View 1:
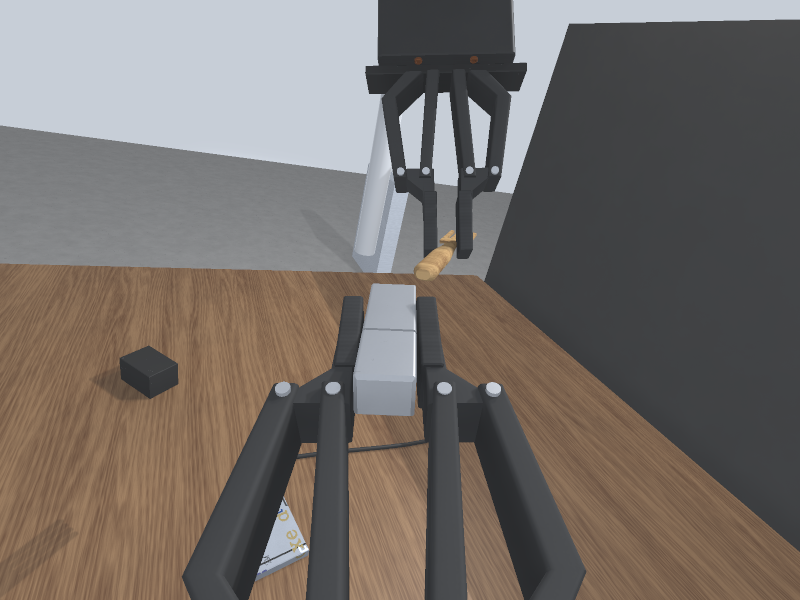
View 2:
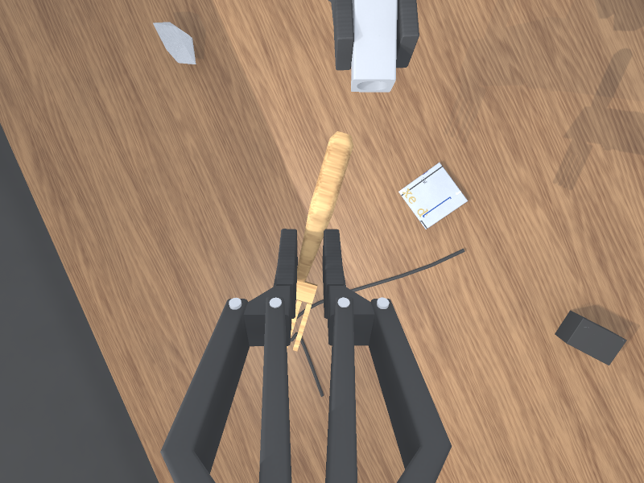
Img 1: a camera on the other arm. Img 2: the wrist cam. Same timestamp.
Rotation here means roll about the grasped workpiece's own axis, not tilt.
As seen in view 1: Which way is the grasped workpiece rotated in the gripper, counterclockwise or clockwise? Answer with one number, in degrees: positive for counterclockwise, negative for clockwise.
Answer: -4
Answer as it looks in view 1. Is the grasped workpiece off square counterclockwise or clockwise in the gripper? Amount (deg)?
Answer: Clockwise, 4°
